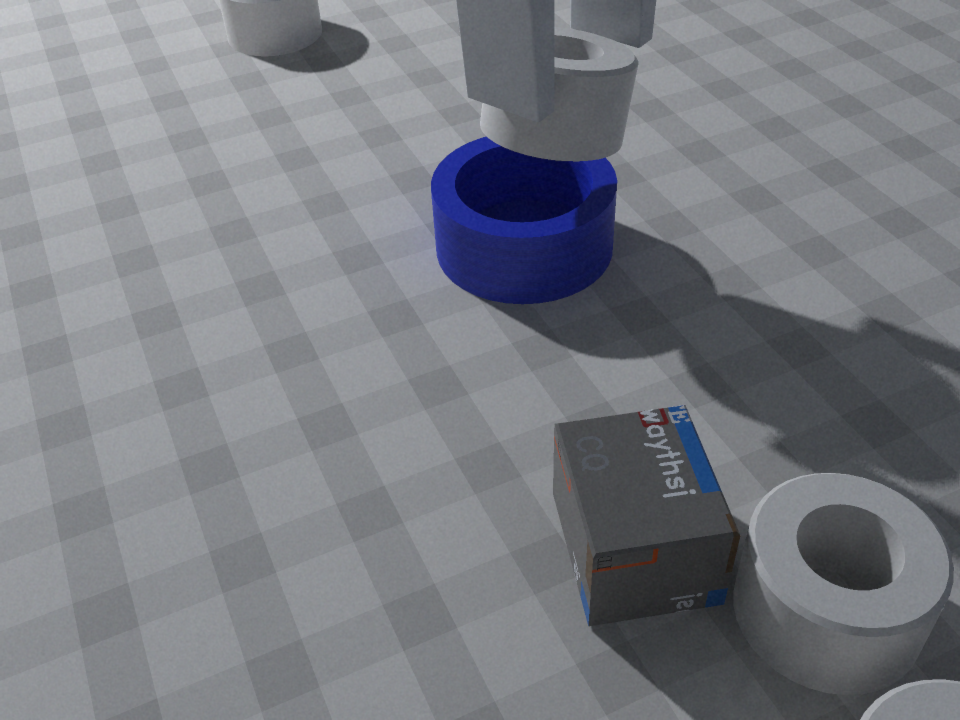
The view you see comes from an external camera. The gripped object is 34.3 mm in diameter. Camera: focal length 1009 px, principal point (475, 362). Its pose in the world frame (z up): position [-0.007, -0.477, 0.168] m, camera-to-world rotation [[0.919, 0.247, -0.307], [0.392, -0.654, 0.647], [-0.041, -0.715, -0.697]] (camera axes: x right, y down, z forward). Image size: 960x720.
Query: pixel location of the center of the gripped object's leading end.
(551, 132)

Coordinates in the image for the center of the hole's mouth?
(523, 180)

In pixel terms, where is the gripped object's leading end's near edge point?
(554, 160)

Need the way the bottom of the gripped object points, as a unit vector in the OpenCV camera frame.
[-0.11, 0.83, 0.55]

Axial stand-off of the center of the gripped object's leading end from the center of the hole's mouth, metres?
0.0174 m

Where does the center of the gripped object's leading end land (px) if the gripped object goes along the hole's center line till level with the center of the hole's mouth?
(550, 192)

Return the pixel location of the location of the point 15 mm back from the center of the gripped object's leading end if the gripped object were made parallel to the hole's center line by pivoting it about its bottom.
(551, 74)

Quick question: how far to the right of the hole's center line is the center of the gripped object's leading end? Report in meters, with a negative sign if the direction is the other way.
0.0068

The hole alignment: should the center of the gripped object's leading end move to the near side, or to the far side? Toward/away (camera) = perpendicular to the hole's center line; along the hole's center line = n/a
Far side

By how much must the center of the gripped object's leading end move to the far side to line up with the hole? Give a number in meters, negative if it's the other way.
0.0054

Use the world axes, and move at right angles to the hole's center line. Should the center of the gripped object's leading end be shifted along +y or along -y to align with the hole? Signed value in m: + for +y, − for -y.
0.0026

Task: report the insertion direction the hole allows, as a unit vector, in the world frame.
[0.00, 0.00, -1.00]

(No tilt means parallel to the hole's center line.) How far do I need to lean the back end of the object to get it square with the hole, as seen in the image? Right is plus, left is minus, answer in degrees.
-8°

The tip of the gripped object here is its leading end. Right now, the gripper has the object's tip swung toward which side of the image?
Left

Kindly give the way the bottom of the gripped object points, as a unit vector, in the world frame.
[-0.07, -0.23, -0.97]

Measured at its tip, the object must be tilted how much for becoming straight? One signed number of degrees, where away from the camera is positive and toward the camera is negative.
+11°

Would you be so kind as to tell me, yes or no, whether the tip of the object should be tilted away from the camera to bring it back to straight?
Yes
